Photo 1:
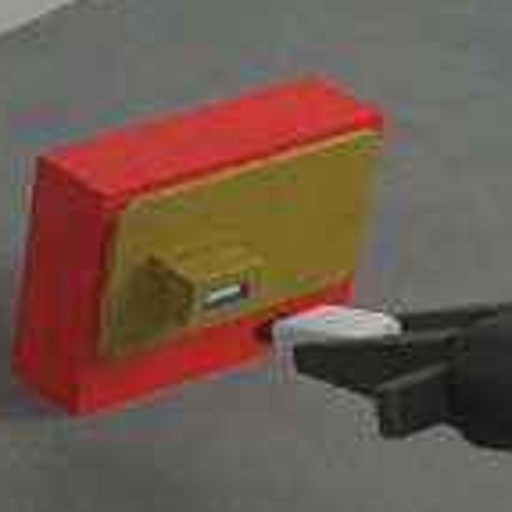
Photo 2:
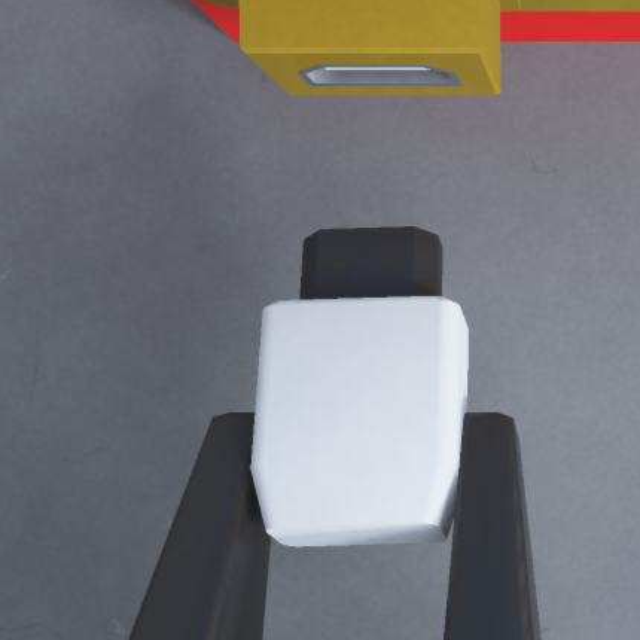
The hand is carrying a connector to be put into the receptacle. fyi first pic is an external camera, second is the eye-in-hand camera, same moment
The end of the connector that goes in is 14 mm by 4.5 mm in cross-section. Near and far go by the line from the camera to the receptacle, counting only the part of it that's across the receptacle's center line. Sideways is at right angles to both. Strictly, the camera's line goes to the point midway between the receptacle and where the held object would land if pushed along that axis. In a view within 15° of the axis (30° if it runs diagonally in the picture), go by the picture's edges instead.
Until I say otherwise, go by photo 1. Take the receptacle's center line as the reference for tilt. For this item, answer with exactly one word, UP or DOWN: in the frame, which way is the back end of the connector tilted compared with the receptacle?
UP
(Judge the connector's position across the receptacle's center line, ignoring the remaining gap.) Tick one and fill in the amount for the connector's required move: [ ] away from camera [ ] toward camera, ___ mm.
Away from camera, 0.8 mm
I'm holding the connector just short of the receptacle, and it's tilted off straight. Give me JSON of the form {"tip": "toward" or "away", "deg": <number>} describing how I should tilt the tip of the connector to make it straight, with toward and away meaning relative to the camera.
{"tip": "toward", "deg": 11}
